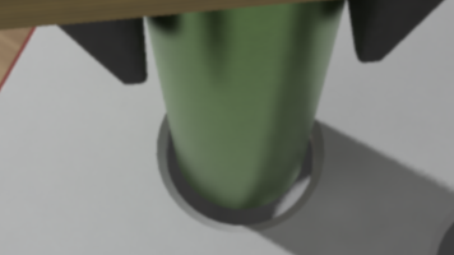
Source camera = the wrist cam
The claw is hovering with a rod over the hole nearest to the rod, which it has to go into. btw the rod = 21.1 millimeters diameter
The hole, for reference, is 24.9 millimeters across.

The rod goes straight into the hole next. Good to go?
Yes. It's lined up and straight, so guide it straight in.

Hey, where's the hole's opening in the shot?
[240, 148]

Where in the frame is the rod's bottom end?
[240, 144]

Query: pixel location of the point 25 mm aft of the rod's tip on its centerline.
[240, 100]

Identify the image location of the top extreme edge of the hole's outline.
[238, 77]

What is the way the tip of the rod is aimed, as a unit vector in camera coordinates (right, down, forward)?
[0.05, 0.35, 0.93]

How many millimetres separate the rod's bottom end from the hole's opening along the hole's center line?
Unclear when looking along the axis: about 0 to 7 mm. A side view would help.

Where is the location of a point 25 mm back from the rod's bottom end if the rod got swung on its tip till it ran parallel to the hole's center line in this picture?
[240, 100]

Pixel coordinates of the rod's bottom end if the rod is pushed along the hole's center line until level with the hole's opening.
[240, 148]
